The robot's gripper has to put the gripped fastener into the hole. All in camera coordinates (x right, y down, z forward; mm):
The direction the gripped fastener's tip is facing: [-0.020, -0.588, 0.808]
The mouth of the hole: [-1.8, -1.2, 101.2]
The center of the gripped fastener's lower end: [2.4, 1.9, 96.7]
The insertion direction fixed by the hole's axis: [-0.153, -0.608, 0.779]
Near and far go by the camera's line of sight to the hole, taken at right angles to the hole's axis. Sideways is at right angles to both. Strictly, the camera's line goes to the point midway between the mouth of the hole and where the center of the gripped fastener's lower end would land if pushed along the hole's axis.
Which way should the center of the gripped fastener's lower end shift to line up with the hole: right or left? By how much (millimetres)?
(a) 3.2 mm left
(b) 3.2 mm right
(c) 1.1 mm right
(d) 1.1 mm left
a
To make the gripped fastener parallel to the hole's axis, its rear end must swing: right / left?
Right
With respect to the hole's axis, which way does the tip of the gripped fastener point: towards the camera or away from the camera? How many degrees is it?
3° away
